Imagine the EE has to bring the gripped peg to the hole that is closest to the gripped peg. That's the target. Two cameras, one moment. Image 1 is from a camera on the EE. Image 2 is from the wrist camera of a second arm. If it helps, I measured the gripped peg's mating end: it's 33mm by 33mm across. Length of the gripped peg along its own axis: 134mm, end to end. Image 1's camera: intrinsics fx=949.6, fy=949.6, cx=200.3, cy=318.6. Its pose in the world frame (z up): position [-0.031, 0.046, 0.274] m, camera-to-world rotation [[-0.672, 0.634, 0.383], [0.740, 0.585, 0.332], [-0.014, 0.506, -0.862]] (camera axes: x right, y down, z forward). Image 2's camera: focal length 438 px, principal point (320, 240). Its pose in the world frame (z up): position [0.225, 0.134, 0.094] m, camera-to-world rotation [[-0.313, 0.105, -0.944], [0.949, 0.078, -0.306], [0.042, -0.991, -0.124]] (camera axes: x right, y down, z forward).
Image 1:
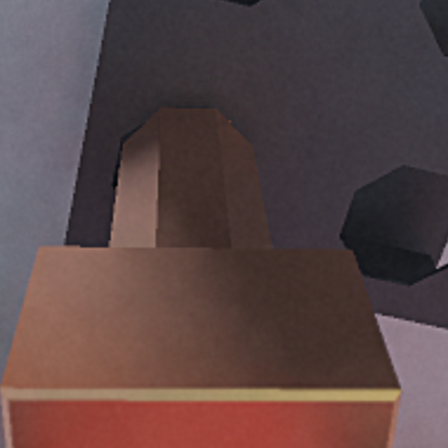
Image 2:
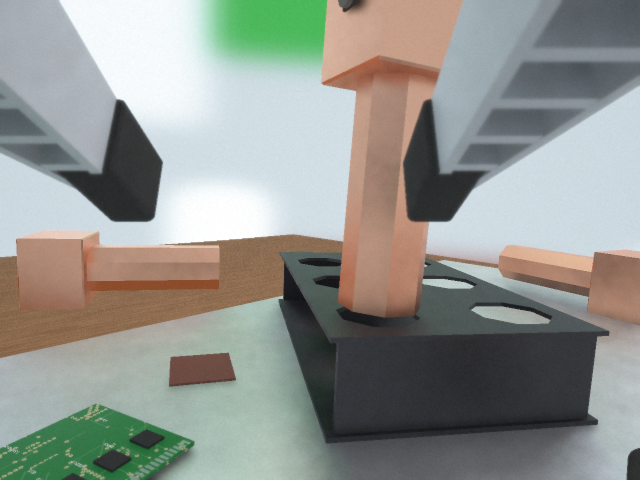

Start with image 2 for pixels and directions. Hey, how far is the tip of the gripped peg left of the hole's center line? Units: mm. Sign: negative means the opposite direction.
-0.4
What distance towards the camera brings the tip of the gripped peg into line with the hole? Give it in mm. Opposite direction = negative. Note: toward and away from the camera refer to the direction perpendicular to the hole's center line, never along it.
+3.4
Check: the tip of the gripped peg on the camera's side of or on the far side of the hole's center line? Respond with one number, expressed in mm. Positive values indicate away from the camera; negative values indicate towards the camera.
+3.4
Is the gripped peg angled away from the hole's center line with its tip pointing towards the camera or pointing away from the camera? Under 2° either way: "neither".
neither
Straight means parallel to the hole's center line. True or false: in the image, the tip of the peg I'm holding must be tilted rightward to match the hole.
True
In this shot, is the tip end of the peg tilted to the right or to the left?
It's tilted to the left.
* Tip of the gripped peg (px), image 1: (187, 170)
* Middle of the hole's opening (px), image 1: (179, 175)
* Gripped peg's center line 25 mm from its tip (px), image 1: (188, 210)
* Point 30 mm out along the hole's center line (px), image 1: (175, 223)
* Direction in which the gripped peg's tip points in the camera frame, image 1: [-0.02, -0.52, 0.86]
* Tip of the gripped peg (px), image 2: (378, 305)
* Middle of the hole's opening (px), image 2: (377, 314)
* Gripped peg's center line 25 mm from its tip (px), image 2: (384, 248)
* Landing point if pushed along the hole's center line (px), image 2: (378, 311)
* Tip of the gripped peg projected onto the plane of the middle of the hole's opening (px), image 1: (187, 166)
